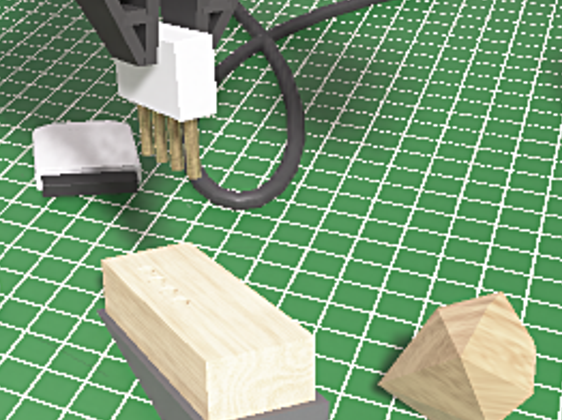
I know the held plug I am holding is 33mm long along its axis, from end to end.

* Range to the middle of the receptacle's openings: 28.7 cm

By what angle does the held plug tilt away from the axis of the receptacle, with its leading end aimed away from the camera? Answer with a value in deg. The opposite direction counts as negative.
0

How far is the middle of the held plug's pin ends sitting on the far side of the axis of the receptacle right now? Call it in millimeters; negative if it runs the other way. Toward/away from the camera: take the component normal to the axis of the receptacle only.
-22.5

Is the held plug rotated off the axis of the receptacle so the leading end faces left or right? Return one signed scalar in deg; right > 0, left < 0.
1

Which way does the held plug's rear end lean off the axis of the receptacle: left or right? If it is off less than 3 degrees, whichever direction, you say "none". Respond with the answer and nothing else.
none
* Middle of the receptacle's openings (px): (162, 285)
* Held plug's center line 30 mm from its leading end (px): (159, 42)

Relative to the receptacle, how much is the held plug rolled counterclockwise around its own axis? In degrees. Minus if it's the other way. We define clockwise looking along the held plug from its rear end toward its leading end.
4
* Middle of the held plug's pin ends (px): (170, 164)
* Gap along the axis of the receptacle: 42.0 mm
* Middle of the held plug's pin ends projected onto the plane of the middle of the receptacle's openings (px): (179, 320)

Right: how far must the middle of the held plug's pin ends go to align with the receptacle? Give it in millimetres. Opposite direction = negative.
-3.9

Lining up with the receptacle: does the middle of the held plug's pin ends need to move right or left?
Left
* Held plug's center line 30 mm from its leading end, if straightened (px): (163, 41)
